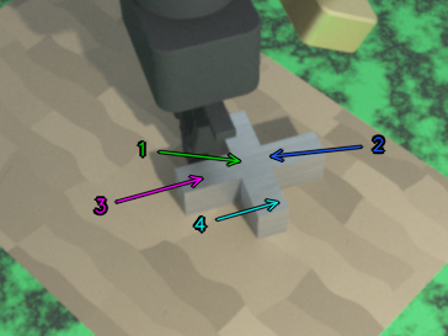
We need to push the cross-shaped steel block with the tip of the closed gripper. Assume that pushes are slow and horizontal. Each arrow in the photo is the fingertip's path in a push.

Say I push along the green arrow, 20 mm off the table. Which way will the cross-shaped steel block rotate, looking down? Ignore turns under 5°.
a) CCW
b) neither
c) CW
b
